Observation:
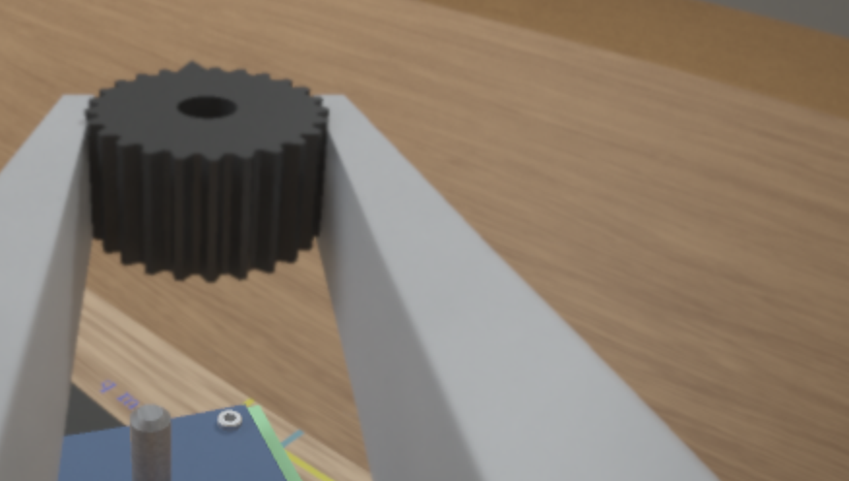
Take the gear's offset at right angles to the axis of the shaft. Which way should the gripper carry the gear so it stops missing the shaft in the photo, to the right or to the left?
It should carry it to the left.
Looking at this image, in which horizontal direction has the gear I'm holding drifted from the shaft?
To the right.
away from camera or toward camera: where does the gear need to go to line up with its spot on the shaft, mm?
toward camera, 5.2 mm
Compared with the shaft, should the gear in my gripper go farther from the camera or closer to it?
It should go closer to the camera.
